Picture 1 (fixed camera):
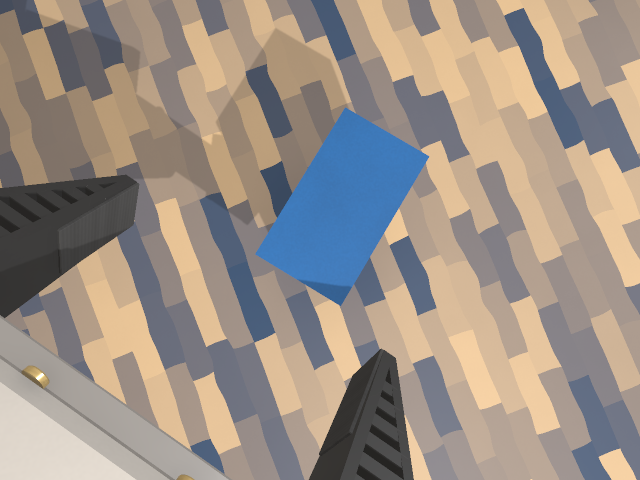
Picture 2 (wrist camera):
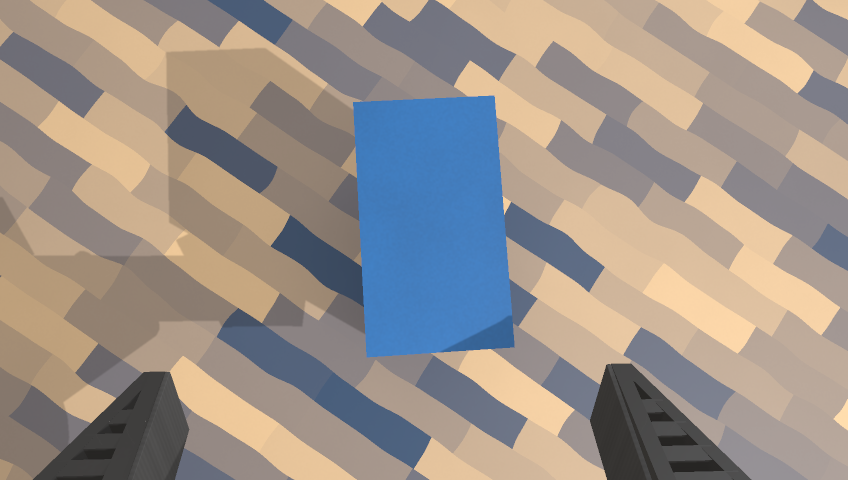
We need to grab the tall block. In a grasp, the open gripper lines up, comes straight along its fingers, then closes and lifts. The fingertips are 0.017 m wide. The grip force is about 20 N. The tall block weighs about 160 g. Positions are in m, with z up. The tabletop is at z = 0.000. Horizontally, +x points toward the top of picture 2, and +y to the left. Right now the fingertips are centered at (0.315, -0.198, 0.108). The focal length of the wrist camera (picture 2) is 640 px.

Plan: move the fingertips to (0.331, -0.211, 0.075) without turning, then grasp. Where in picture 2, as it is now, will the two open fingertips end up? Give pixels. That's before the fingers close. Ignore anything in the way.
(280, 319) and (605, 315)

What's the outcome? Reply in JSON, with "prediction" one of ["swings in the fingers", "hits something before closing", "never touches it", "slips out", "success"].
{"prediction": "success"}

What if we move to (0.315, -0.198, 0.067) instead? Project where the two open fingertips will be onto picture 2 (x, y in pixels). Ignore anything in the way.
(234, 380) and (547, 374)

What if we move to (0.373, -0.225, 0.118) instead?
(321, 94) and (740, 95)

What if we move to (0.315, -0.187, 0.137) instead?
(43, 427) and (589, 415)

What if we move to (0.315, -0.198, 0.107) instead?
(181, 401) and (596, 392)
